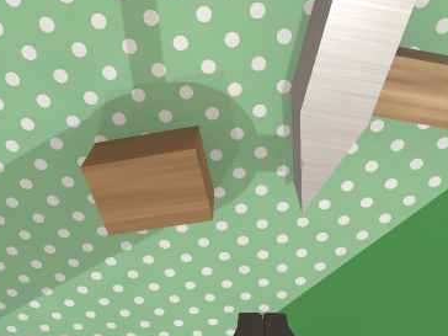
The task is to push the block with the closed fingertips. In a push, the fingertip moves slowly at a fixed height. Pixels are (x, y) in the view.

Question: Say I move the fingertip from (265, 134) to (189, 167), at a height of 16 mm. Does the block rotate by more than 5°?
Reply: No.
